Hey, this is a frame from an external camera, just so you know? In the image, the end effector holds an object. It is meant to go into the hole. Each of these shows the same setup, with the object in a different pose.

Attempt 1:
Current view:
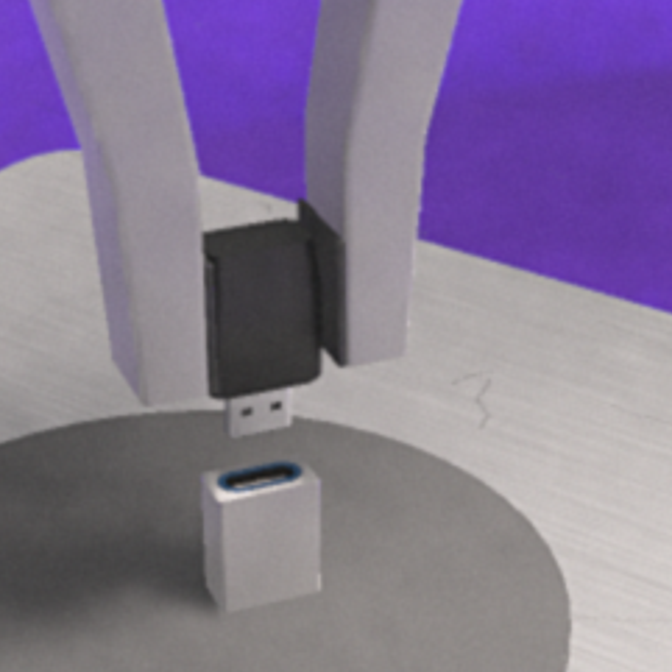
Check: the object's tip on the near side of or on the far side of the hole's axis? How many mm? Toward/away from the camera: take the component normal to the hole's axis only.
0 mm

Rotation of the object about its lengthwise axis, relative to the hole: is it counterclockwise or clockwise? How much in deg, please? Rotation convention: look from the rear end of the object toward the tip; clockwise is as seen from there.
0 deg

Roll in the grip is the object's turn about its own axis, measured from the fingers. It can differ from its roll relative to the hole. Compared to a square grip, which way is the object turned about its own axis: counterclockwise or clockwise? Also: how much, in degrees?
0 deg
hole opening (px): [259, 477]
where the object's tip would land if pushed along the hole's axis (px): [259, 477]
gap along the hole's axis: 7 mm

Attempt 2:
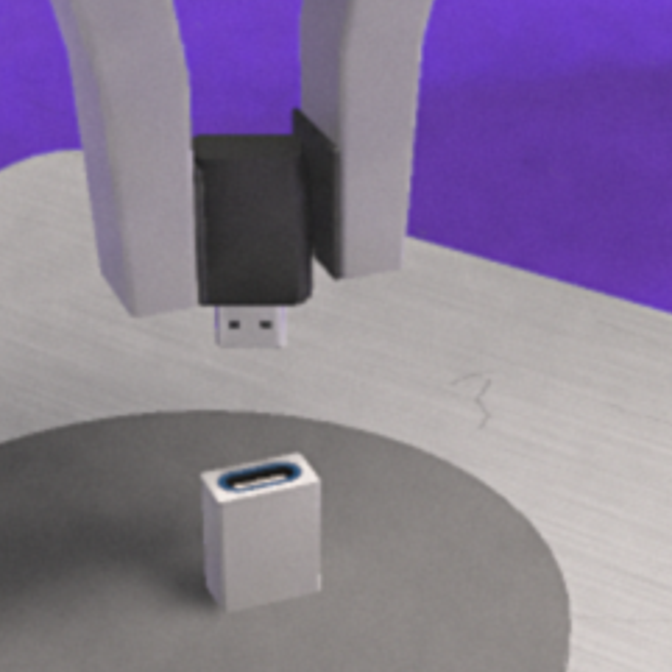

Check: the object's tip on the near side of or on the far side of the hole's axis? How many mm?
2 mm to the far side

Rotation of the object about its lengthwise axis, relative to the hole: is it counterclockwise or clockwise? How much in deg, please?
23 deg clockwise

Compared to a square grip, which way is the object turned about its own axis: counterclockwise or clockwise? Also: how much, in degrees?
23 deg clockwise
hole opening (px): [259, 477]
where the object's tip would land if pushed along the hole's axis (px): [254, 470]
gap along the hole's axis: 17 mm

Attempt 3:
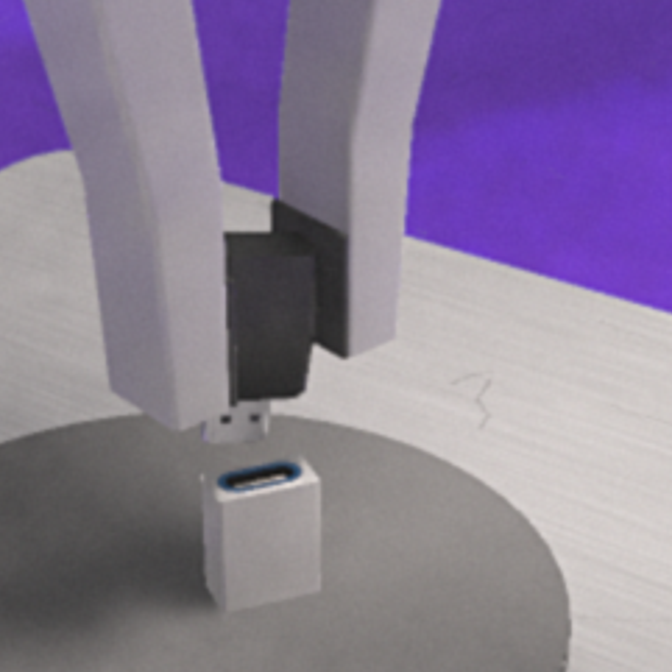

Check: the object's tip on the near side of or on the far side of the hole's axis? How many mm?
2 mm to the near side

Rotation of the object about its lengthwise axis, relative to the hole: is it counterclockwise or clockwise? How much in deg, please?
0 deg

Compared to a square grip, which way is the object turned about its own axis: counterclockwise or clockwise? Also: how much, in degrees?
19 deg clockwise
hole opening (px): [259, 477]
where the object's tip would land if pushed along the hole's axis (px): [234, 484]
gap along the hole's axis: 6 mm

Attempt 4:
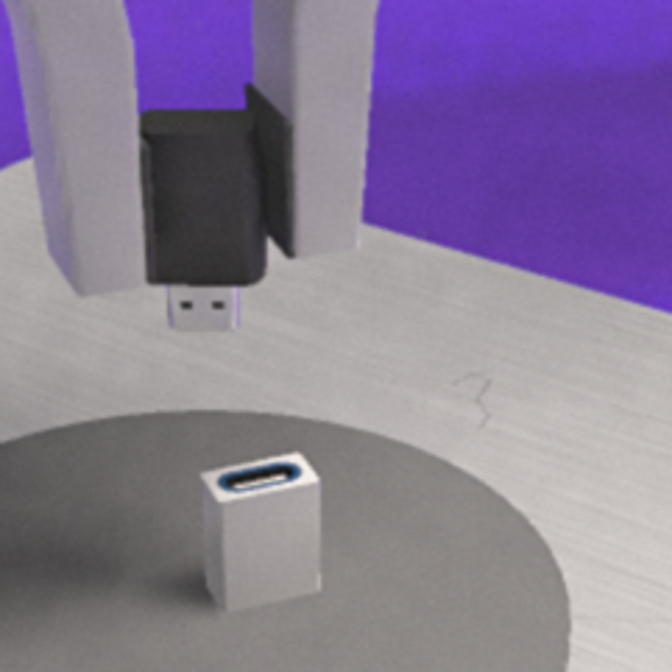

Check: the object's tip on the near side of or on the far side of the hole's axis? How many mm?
3 mm to the near side

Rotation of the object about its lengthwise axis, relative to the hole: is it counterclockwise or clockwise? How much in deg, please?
24 deg clockwise

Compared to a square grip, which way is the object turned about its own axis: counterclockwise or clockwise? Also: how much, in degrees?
24 deg clockwise
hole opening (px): [259, 477]
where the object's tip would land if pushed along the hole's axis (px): [211, 491]
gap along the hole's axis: 22 mm

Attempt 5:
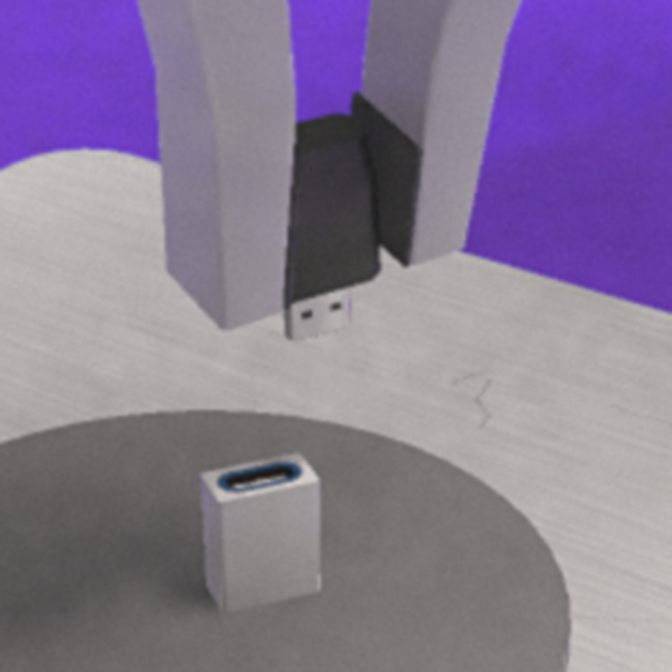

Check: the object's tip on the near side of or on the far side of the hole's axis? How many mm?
0 mm

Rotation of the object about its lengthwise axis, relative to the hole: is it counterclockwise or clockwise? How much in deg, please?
2 deg counterclockwise

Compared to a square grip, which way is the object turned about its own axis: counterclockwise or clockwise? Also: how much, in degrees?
10 deg clockwise
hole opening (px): [259, 477]
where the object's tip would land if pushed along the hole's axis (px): [320, 475]
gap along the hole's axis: 20 mm
